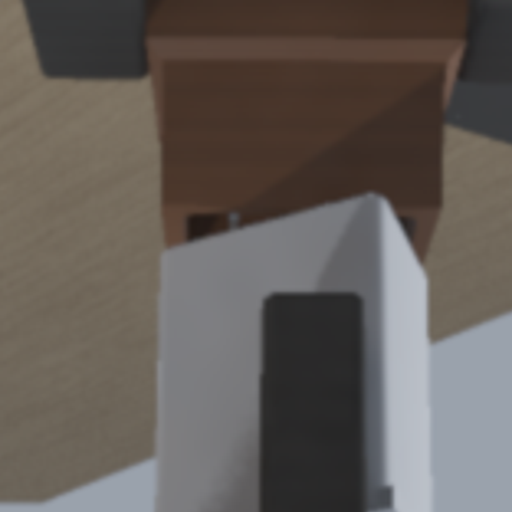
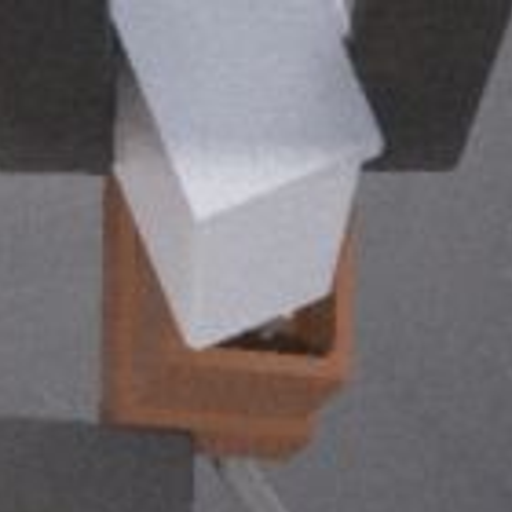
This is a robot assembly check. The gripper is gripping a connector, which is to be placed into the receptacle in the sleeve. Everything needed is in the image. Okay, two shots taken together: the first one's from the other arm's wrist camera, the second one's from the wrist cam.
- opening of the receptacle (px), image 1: (296, 245)
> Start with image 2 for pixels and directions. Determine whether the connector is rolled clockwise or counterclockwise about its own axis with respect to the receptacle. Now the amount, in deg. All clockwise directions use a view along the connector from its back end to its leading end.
23 degrees counterclockwise
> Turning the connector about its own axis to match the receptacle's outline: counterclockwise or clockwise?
clockwise
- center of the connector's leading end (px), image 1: (294, 266)
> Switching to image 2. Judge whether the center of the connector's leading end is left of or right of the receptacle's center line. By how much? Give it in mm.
5.6 mm left
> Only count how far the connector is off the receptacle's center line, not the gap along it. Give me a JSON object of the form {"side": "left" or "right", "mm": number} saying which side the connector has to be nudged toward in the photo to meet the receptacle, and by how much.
{"side": "right", "mm": 5.6}
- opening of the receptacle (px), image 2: (263, 239)
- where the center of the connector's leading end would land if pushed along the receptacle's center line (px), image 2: (207, 236)
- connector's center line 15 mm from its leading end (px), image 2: (225, 138)
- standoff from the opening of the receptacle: 3.9 mm
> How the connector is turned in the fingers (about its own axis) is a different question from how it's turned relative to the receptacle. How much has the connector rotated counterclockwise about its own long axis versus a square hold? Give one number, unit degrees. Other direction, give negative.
23
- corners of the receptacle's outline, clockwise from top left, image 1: (180, 213), (419, 216), (402, 274), (186, 271)
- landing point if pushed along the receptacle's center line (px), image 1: (295, 222)
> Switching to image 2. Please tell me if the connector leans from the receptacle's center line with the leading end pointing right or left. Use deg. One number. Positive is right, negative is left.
15
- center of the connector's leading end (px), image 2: (219, 219)
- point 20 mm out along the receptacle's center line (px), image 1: (291, 458)
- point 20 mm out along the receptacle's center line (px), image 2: (339, 142)
